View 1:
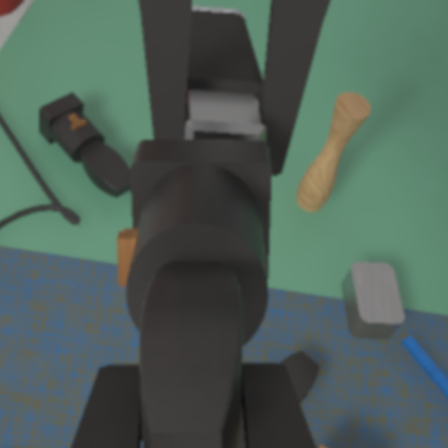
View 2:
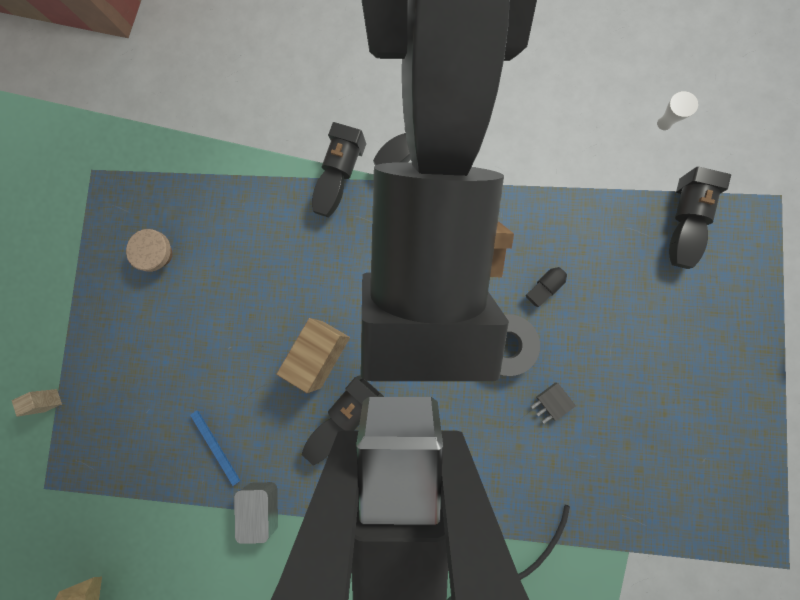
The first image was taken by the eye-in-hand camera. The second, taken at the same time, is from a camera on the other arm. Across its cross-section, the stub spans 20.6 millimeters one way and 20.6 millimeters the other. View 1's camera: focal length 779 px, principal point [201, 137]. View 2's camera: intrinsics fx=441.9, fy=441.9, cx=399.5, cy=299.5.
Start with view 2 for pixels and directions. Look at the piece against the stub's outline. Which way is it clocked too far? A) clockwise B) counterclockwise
B
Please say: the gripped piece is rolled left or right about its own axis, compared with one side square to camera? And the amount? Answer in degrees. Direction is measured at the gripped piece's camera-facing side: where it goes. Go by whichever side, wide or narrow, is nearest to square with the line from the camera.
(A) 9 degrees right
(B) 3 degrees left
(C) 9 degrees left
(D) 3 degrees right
A
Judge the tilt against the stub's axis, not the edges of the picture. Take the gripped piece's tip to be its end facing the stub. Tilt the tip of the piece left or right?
Right
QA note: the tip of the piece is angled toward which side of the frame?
Left
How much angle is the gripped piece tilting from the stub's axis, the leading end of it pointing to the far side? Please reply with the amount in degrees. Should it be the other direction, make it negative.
1
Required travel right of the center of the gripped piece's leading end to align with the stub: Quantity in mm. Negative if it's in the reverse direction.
-5.6
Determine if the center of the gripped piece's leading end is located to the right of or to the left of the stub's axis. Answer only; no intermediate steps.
right
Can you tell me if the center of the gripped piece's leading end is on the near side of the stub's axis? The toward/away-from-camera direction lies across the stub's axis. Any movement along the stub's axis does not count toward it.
no
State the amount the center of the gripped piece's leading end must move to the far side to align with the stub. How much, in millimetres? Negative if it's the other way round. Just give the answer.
-1.5
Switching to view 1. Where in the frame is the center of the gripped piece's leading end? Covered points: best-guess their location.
[202, 199]
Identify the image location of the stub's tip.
[223, 162]
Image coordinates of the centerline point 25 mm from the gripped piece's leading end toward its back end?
[199, 251]
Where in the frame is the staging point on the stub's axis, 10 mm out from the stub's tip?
[225, 179]
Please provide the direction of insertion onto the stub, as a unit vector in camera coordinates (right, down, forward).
[-0.02, -0.38, 0.92]
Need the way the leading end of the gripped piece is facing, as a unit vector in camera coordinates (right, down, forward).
[0.03, -0.36, 0.93]
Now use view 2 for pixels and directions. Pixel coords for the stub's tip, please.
[400, 415]
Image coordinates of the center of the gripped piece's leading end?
[423, 347]
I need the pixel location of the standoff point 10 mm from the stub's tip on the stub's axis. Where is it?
[400, 381]
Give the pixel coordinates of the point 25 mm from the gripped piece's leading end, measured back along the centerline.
[431, 247]
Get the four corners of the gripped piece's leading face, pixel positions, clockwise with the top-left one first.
[361, 319], [470, 321], [502, 382], [360, 382]
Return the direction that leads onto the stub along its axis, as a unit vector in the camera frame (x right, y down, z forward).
[0.00, 0.93, 0.36]
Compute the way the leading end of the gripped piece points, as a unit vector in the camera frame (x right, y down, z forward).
[-0.05, 0.92, 0.39]
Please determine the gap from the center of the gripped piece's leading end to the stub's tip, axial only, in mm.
18.7
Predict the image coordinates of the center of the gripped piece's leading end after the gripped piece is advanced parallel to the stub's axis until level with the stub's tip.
[422, 412]
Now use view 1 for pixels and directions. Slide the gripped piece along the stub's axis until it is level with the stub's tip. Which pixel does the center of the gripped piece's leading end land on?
[200, 165]
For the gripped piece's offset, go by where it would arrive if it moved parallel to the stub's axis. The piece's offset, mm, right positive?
-5.8 mm
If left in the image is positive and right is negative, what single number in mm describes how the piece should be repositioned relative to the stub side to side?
-5.8 mm
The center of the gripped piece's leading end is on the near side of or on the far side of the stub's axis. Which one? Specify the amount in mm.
0.5 mm to the far side
